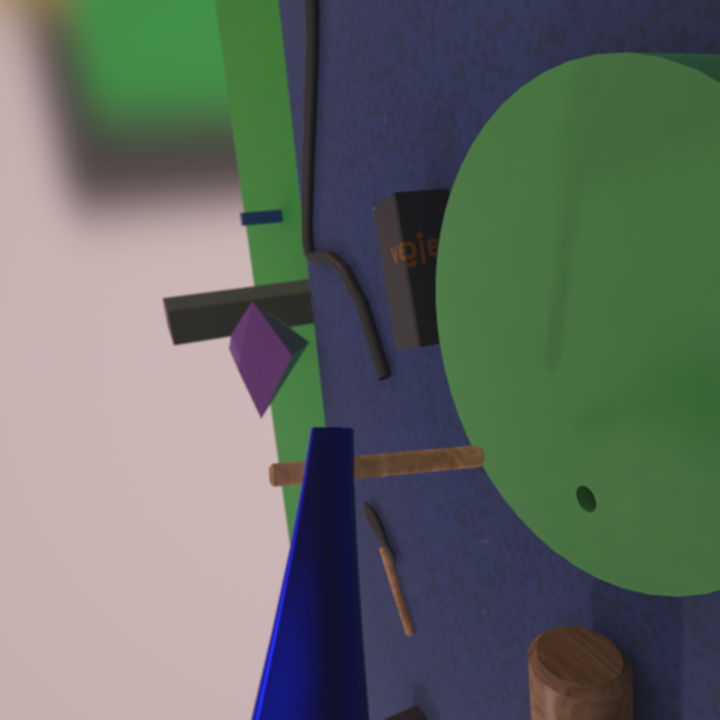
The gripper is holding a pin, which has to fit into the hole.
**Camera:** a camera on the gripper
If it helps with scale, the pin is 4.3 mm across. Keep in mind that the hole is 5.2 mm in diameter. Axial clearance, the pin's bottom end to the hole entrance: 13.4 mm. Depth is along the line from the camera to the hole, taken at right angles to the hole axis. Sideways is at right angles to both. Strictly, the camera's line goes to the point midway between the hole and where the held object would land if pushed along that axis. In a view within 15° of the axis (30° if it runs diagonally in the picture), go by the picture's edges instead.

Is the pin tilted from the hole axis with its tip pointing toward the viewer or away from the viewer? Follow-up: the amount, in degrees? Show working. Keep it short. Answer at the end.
If it were straight, the pin would be seen about 60° from end-on
It's seen about 65° from end-on
Its tail end leans 65 - 60 = 5° away from the viewer, so its tip points toward the viewer
So: toward, 5°
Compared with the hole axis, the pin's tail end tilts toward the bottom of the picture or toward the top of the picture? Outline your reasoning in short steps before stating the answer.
Tip at [481, 455]
30 mm back along its center line: [335, 469]
If it were straight, that would be at [343, 494]
The difference has a component of 26.7 px toward the top of the picture
At about 5.43 px/mm, that's 26.7 / 5.43 = 4.9 mm
Its tail end leans asin(4.9 / 30) = 9° that way, so its tip points toward the bottom of the picture
So: up
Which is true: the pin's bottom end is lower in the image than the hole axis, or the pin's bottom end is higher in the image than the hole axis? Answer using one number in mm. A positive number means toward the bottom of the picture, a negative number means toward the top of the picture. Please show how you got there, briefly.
Tip at [481, 455], hole at [586, 498]
Gap along the axis ≈ 13.4 mm
Pushed straight in, it lands at [535, 440]
Its miss has a component of 70.3 px toward the top of the picture
Scale that way ≈ 5.22 px/mm
Offset = 70.3 / 5.22 = 13.5 mm
So: -13.5
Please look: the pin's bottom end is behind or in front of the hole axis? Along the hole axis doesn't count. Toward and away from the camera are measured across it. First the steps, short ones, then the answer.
Tip at [481, 455], hole at [586, 498]
Gap along the axis ≈ 13.4 mm
Pushed straight in, it lands at [535, 440]
Its miss has a component of 26.1 px away from the viewer
Scale that way ≈ 3.07 px/mm
Offset = 26.1 / 3.07 = 8.5 mm
So: behind
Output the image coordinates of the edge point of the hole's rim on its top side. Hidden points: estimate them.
[580, 485]
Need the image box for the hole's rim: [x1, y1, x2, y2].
[576, 485, 596, 512]
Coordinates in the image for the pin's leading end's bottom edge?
[482, 462]
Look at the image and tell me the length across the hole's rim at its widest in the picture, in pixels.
29 px
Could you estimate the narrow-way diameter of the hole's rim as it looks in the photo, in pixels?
17 px
